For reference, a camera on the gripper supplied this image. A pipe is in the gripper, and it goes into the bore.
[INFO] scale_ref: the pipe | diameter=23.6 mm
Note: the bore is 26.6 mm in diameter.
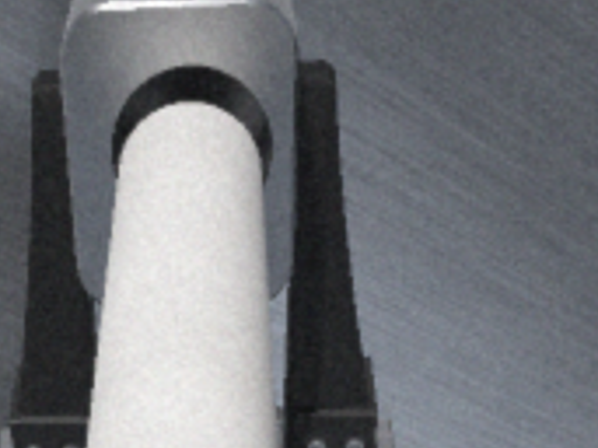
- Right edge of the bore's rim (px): (272,153)
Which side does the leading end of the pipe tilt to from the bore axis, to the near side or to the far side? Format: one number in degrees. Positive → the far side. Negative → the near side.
-2
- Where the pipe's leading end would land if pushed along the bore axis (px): (190,172)
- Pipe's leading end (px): (190,177)
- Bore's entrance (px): (191,152)
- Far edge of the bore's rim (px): (189,232)
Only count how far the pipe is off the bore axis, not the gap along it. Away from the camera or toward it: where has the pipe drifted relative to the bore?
Away from it
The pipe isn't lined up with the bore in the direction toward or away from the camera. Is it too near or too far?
Too far
